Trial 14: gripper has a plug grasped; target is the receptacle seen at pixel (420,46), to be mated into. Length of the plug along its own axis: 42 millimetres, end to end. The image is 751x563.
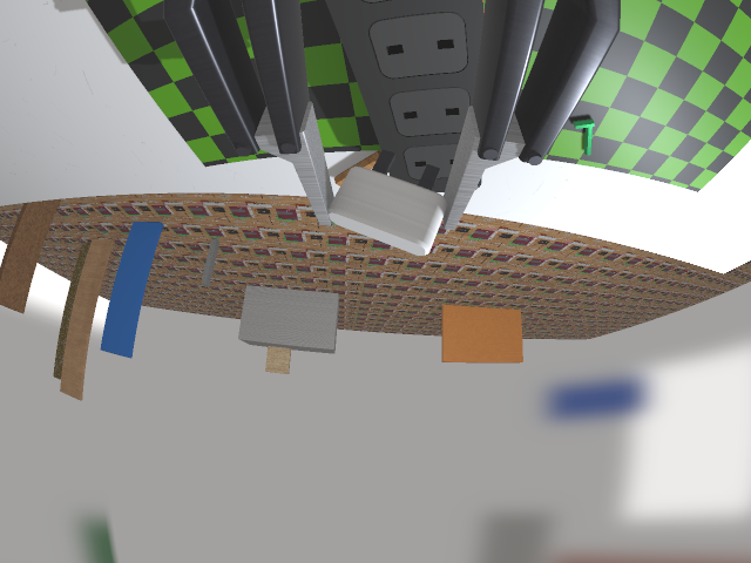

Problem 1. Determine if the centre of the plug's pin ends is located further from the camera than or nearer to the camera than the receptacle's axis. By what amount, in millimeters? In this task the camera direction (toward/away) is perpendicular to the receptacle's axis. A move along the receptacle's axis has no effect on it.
44 mm further

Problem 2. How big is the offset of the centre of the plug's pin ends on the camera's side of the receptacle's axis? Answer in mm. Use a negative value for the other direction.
-44

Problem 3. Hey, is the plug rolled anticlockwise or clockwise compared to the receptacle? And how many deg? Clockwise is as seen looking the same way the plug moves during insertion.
12.8° clockwise

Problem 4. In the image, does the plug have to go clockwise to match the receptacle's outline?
No.

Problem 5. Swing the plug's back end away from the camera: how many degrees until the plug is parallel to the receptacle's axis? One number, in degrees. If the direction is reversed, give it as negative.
-1.5

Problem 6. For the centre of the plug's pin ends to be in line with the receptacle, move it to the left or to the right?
Right

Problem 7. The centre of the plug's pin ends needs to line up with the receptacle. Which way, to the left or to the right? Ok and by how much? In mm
6 mm right

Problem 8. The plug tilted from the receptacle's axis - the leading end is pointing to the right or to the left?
Right

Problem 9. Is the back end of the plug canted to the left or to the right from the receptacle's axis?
Left

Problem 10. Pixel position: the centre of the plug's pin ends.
(411, 160)

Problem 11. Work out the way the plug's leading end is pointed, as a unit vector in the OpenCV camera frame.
[0.40, -0.89, 0.24]

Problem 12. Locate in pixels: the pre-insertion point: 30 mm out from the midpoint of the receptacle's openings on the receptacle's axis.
(423, 82)

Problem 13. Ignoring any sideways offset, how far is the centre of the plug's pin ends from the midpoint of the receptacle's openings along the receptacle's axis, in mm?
31 mm

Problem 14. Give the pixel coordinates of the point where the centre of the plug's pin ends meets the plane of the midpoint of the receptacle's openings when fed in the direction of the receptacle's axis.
(410, 117)

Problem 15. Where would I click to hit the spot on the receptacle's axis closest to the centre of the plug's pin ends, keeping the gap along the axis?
(423, 83)

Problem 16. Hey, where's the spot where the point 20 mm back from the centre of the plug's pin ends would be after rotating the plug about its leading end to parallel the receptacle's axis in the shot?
(411, 194)

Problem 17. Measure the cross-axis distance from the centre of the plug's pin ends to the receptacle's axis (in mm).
44
